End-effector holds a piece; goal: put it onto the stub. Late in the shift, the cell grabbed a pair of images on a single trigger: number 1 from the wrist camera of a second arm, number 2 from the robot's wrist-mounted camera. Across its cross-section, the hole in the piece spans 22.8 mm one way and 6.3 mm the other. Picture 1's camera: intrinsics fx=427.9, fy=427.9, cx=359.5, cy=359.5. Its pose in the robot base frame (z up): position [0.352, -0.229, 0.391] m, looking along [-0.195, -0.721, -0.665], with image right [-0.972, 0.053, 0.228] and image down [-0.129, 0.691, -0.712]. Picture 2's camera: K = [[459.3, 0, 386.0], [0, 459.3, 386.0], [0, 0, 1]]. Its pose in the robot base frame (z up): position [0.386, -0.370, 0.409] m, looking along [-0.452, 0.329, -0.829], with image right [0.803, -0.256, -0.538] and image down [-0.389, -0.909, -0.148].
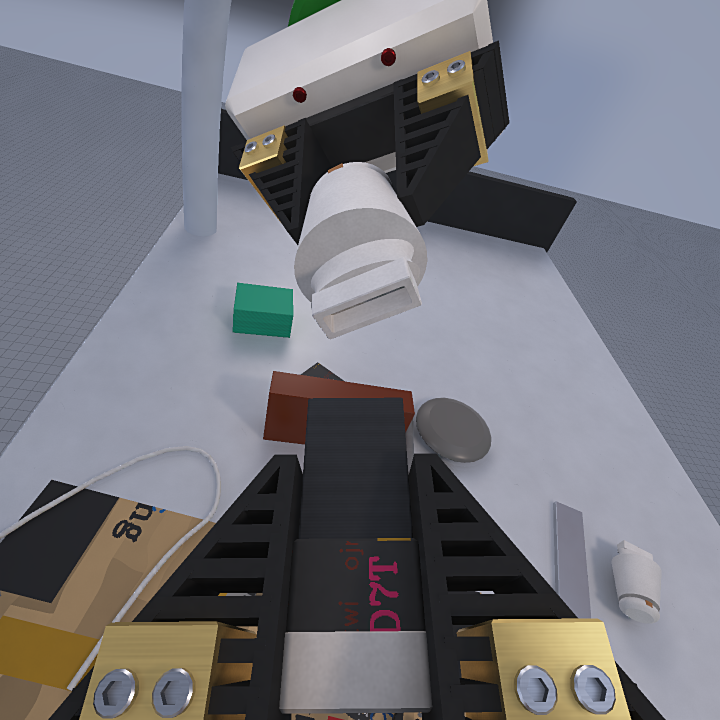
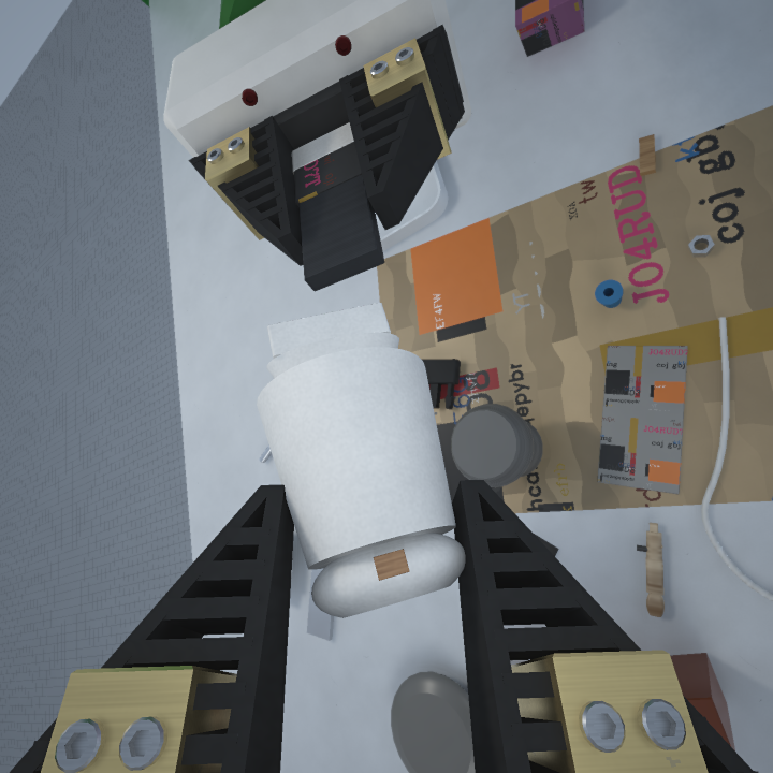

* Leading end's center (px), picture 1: (367,310)
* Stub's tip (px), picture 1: (355,404)
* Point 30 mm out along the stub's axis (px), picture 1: (355,310)
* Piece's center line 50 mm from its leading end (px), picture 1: (352,212)
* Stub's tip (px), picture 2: (344,271)
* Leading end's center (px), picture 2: (327,324)
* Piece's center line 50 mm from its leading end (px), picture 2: (380,534)
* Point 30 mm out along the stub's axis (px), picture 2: (356,361)
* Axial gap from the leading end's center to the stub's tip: 23 mm
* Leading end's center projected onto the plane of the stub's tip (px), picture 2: (320,256)
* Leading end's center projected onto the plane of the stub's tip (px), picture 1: (368,386)
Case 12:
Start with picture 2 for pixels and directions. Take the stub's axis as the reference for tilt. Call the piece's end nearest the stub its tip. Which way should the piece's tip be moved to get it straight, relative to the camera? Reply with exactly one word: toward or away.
away
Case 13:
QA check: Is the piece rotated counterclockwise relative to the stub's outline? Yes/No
No
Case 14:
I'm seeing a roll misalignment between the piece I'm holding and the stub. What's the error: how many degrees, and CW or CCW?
23° CW
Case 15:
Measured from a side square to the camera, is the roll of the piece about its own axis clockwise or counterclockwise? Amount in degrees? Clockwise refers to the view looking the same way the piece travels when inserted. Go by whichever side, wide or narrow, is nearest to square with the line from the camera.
Clockwise, 3°
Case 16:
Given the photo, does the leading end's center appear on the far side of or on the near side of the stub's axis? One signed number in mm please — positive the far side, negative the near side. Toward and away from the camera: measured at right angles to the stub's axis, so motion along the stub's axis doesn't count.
-6
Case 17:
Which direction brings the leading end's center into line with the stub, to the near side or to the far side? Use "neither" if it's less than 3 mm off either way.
Far side
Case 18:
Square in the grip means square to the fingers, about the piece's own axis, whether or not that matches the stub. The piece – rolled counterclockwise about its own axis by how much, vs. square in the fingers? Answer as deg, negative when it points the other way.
-1
